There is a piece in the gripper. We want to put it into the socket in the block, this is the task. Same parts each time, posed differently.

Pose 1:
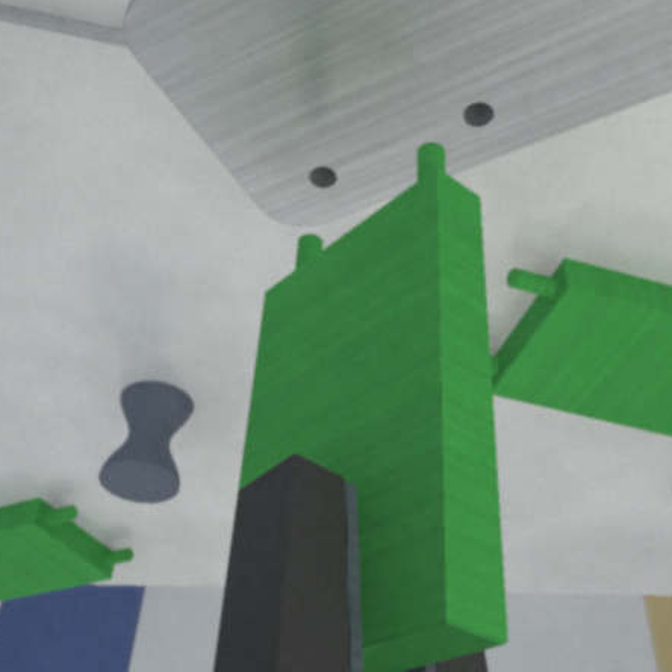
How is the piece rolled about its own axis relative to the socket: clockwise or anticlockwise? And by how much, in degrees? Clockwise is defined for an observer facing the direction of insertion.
20 deg anticlockwise
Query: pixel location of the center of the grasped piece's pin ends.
[367, 197]
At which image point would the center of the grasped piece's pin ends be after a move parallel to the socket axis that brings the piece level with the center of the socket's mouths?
[368, 157]

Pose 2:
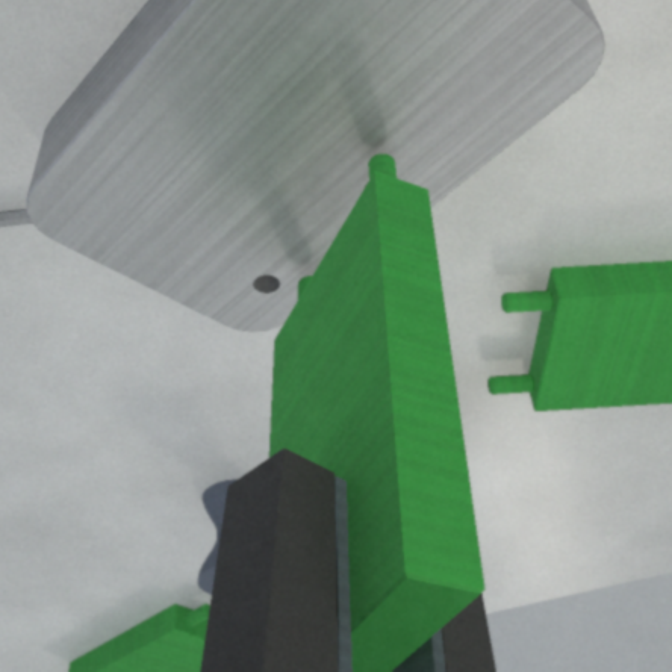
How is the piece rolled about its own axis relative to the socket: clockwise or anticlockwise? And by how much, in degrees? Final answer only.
18 deg anticlockwise
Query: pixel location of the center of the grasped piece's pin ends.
[343, 225]
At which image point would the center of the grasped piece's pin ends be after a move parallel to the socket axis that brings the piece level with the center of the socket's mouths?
[343, 218]

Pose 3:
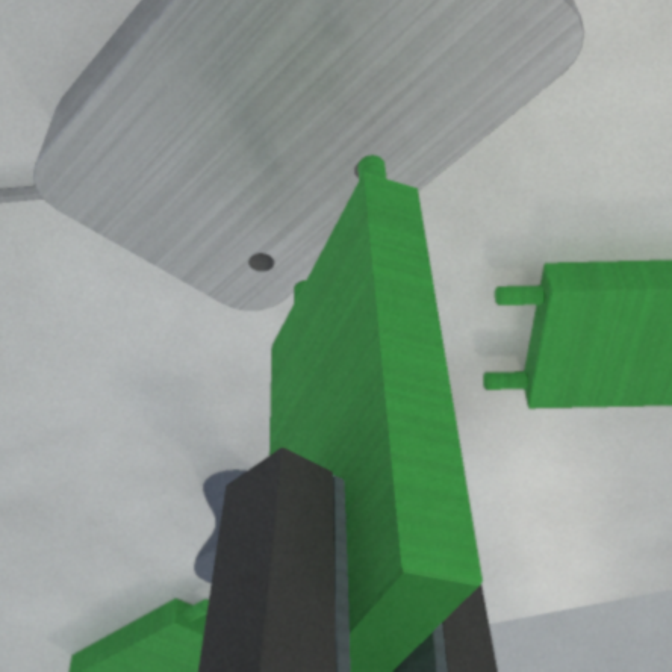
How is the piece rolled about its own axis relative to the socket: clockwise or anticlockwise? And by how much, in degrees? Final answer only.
20 deg anticlockwise
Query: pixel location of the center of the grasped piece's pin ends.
[336, 228]
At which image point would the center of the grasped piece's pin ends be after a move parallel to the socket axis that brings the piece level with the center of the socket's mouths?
[335, 194]

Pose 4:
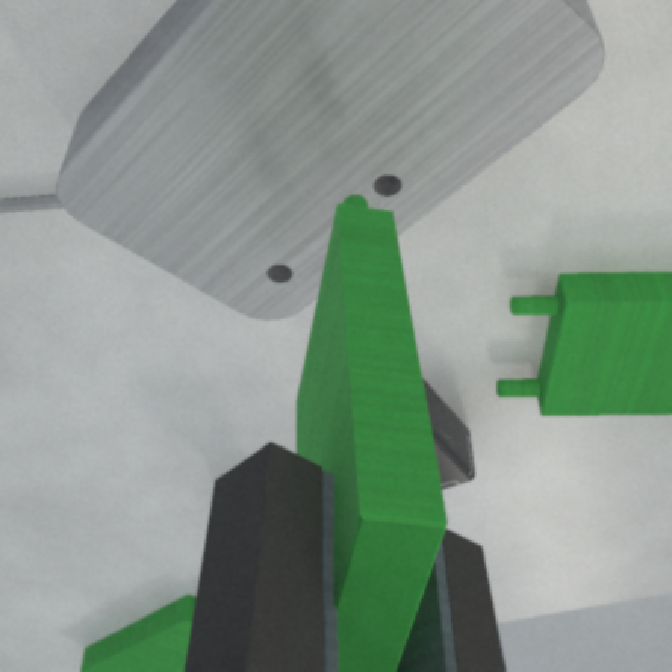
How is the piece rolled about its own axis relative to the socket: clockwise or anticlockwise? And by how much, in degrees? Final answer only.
31 deg anticlockwise
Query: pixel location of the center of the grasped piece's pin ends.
[338, 276]
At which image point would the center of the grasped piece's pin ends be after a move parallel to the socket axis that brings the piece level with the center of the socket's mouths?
[338, 239]

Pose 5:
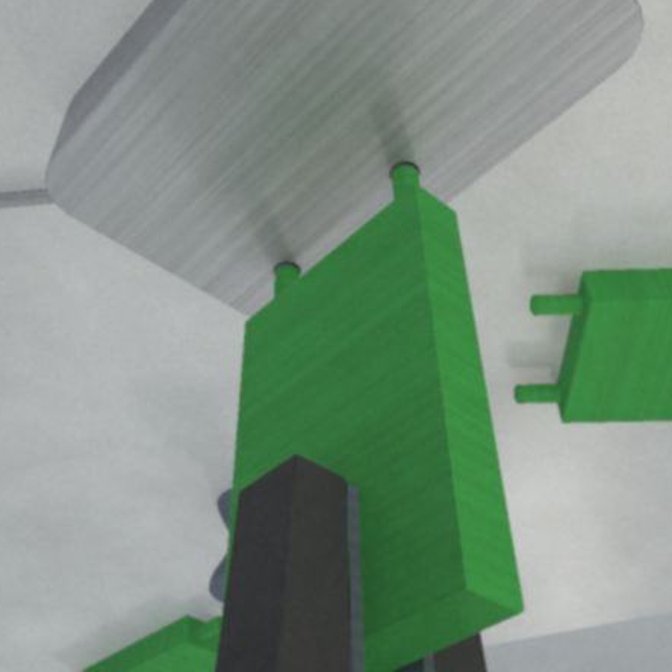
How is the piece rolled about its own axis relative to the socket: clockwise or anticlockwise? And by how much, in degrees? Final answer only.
0 deg
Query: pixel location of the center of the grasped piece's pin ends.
[343, 225]
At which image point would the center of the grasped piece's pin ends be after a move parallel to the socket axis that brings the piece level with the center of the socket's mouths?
[343, 224]

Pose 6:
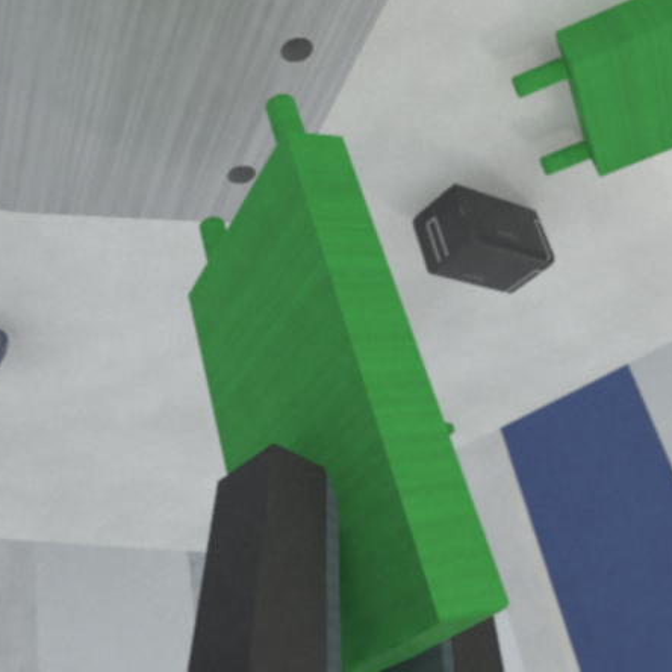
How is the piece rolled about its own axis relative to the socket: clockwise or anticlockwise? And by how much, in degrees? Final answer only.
5 deg clockwise
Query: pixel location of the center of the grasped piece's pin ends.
[242, 166]
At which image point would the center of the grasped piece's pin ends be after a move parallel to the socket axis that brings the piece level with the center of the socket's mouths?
[234, 123]
